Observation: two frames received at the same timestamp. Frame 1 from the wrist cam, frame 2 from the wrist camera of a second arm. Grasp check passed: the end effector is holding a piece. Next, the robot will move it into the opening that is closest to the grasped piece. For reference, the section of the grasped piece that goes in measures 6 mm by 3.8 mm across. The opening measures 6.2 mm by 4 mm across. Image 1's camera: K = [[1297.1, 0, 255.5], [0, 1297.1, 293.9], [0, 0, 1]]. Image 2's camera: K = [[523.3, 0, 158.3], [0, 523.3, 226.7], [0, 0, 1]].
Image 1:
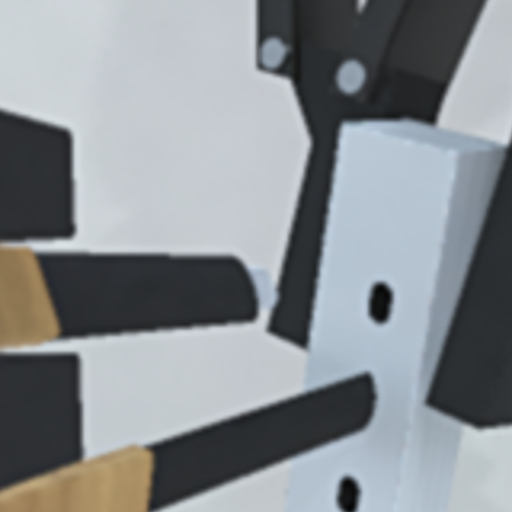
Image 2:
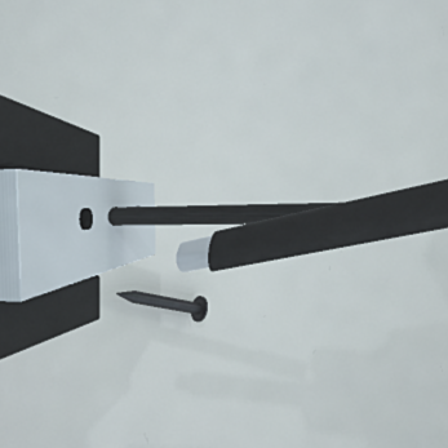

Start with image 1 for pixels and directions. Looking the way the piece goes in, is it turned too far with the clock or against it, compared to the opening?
Against it

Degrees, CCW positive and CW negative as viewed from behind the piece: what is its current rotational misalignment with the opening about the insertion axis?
36°

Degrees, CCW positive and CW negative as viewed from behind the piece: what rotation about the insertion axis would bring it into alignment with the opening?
-36°

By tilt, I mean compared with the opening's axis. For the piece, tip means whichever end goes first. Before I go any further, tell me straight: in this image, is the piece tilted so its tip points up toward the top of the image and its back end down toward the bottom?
No

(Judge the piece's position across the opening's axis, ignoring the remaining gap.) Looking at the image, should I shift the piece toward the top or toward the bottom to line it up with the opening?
Shift it toward the bottom of the image.

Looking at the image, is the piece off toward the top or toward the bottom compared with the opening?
It's off toward the top of the image.

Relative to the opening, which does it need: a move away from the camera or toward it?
toward

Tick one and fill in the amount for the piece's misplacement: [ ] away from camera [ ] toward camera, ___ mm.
Away from camera, 4.5 mm

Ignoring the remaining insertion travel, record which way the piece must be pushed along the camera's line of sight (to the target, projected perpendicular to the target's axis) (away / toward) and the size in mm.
Toward, 4.5 mm

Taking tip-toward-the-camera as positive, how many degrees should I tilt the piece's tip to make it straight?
16 degrees

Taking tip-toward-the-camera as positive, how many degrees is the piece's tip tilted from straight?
-16 degrees
